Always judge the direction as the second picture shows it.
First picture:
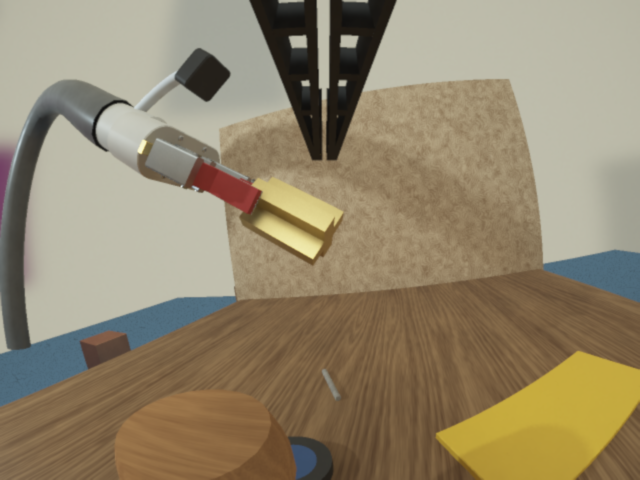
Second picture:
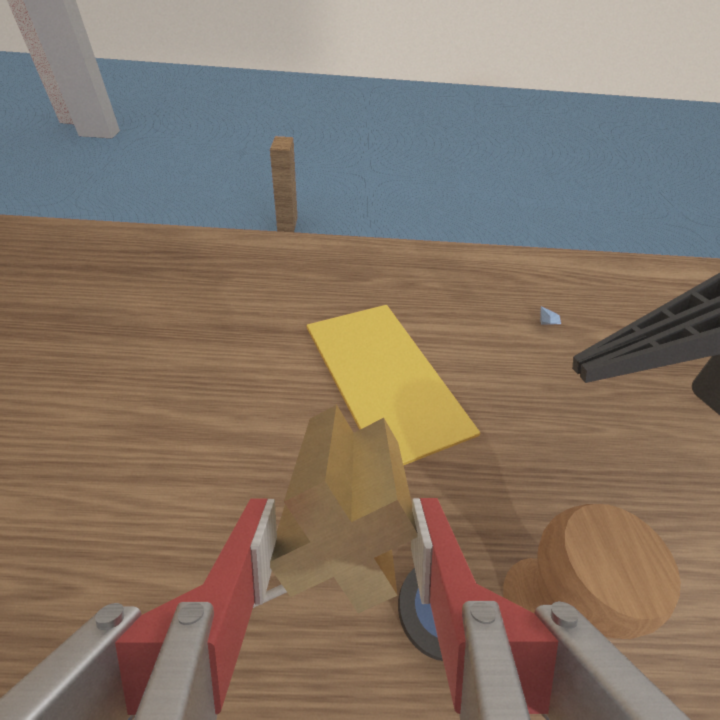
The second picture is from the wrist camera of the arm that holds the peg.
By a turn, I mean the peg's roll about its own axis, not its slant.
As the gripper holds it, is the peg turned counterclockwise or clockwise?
counterclockwise
